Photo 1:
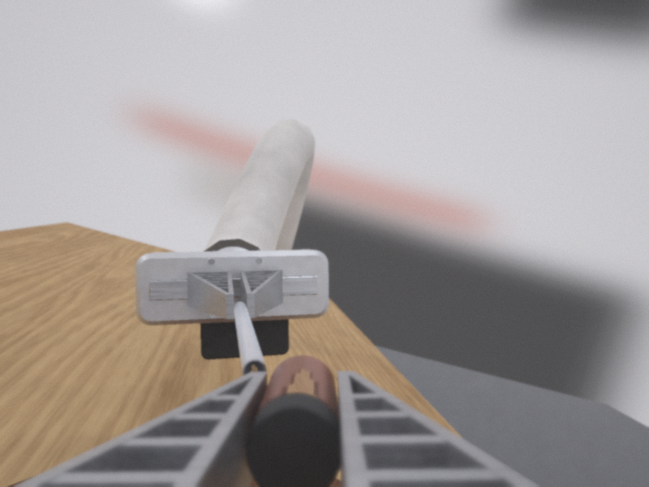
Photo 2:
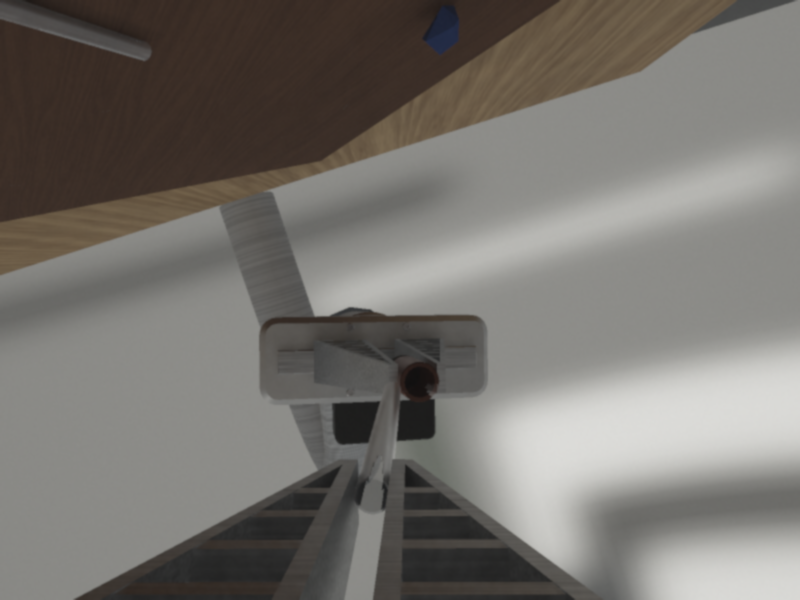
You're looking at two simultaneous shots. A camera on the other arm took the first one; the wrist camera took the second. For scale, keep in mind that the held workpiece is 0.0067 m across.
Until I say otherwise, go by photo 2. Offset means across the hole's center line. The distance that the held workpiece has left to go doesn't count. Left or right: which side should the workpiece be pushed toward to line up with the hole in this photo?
right
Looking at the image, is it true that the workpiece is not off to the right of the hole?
Yes
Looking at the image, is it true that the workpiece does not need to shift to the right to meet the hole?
No
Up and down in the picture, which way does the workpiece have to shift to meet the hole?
Up
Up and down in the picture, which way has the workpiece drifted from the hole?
Down
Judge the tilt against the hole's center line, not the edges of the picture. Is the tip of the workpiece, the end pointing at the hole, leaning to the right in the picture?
Yes
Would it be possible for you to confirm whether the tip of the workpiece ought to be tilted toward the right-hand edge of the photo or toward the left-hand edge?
It ought to be tilted toward the left-hand edge.
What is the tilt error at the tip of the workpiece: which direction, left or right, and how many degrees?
Right, 11.0°
